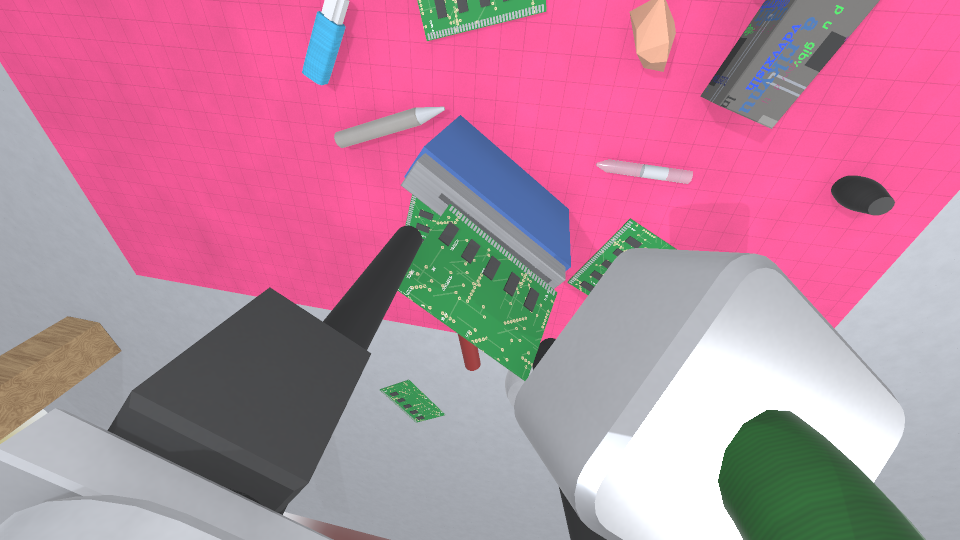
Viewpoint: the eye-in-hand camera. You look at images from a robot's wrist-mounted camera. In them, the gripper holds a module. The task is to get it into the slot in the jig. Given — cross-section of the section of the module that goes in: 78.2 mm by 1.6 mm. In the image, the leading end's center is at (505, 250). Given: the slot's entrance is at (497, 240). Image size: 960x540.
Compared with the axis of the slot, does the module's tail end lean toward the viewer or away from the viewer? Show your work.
Leading end at (505, 250)
50 mm back along its center line: (468, 326)
If it were straight, that would be at (490, 311)
The difference has a component of 25.5 px away from the viewer
At about 1.63 px/mm, that's 25.5 / 1.63 = 15.6 mm
Its tail end leans asin(15.6 / 50) = 18° that way, so its leading end points toward the viewer
Answer: Away

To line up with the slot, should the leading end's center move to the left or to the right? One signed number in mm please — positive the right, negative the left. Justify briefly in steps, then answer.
Leading end at (505, 250), slot at (497, 240)
Gap along the axis ≈ 6.9 mm
Pushed straight in, it lands at (507, 244)
Its miss has a component of 10.5 px to the right
Scale that way ≈ 1.79 px/mm
Offset = 10.5 / 1.79 = 5.9 mm
Answer: -5.9

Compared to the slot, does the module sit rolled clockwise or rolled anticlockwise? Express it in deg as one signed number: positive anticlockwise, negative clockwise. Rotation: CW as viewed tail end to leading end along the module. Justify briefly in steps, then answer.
Across its leading end, its midline runs from (452, 206) to (554, 290)
Matched to the slot, that would run from (451, 207) to (555, 290)
So it's rolled about 2° clockwise
Answer: -2

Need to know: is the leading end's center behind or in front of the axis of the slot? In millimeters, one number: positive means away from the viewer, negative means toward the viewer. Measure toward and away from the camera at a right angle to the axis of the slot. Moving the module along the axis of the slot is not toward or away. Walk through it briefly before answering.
Leading end at (505, 250), slot at (497, 240)
Gap along the axis ≈ 6.9 mm
Pushed straight in, it lands at (507, 244)
Its miss has a component of 0.6 px away from the viewer
Scale that way ≈ 1.54 px/mm
Offset = 0.6 / 1.54 = 0.4 mm
Answer: 0.4

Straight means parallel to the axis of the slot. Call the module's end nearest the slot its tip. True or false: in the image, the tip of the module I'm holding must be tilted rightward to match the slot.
False

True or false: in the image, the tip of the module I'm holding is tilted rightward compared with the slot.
True

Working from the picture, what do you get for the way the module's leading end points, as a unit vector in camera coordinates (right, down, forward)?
[0.39, -0.73, 0.56]

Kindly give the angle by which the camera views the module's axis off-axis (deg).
51°

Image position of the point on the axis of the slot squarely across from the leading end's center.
(495, 247)
